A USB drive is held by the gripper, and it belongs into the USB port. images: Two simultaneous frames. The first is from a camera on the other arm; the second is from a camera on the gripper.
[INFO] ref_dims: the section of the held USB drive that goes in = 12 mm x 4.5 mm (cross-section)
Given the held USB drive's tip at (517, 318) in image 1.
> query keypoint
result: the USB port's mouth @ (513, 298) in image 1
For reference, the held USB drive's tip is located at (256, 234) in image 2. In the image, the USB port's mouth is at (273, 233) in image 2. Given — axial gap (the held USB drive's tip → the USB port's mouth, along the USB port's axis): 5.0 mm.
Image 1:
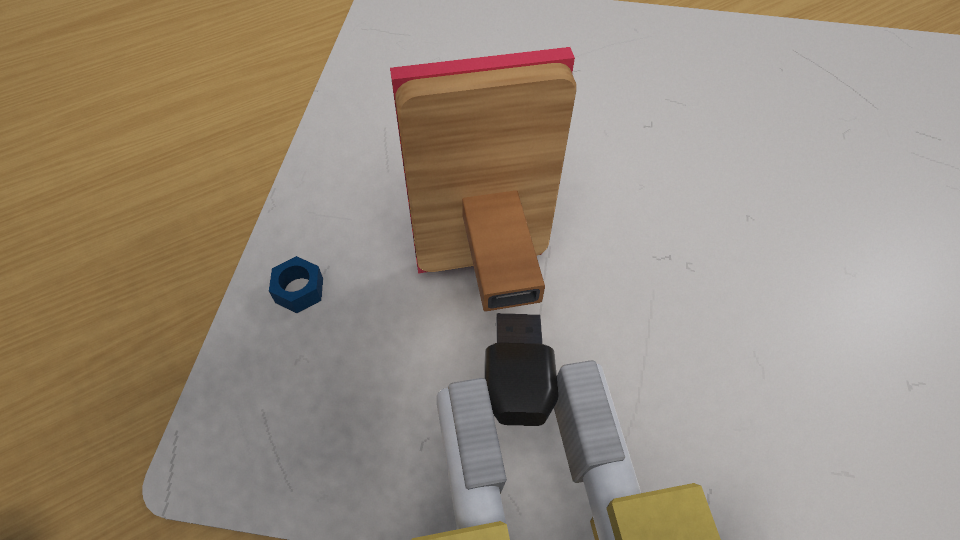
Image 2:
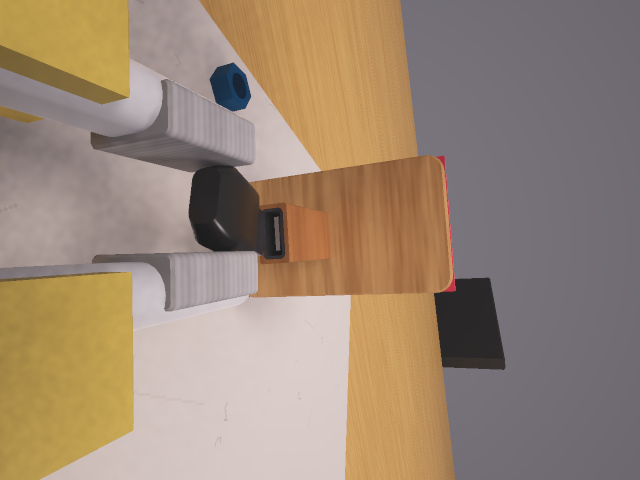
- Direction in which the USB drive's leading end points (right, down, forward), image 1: [0.01, -0.70, 0.71]
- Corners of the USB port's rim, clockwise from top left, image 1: (491, 297), (536, 290), (535, 299), (491, 306)
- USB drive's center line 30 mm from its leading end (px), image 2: (207, 197)
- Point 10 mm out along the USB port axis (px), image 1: (522, 330)
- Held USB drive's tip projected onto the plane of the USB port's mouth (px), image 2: (265, 235)
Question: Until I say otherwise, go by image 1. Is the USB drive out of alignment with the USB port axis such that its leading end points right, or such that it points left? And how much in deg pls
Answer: Right, 8.9 degrees
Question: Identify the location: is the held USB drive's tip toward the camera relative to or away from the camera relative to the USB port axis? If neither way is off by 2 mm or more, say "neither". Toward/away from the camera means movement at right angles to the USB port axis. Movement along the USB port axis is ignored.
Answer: Away
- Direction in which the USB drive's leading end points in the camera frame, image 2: [0.16, 0.23, 0.96]
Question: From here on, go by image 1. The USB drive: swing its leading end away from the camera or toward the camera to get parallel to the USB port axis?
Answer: Toward
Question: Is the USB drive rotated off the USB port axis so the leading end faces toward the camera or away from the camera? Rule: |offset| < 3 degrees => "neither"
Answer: Away
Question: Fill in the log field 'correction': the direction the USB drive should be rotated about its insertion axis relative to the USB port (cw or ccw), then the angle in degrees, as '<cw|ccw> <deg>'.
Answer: ccw 2.7
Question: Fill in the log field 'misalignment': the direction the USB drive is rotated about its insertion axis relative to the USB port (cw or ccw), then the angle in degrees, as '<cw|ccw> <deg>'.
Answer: cw 2.7
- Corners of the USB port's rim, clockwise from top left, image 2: (263, 212), (279, 210), (282, 255), (266, 256)
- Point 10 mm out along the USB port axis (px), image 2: (254, 232)
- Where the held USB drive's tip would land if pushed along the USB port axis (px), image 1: (514, 303)
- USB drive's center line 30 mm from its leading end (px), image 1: (521, 413)
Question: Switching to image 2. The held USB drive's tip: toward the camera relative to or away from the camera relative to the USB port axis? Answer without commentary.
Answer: Away
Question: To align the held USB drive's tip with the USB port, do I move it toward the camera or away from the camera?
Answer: Toward
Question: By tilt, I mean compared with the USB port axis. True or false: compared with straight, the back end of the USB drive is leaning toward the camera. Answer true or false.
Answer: true
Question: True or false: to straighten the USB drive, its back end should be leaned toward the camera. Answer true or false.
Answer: false
